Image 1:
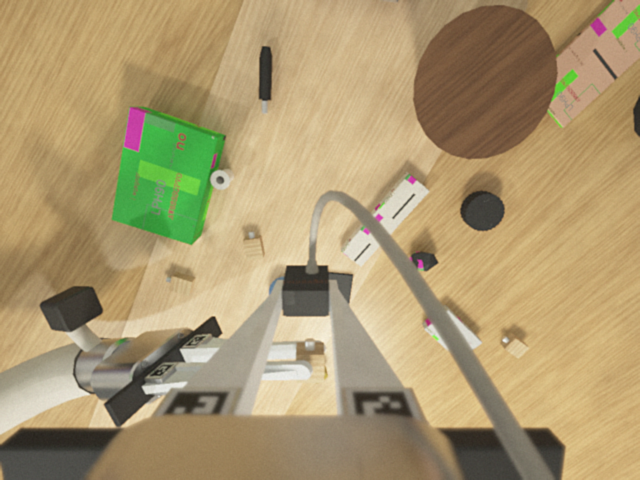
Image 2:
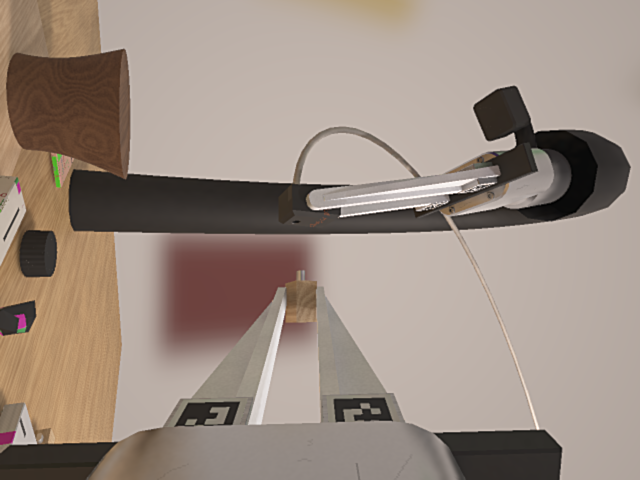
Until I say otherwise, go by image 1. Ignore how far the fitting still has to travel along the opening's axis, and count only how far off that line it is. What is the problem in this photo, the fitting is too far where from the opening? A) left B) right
A
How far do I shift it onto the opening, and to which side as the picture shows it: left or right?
2 mm to the right
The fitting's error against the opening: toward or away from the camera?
Toward
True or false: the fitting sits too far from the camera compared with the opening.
False
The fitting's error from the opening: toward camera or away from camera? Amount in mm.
Toward camera, 2 mm.
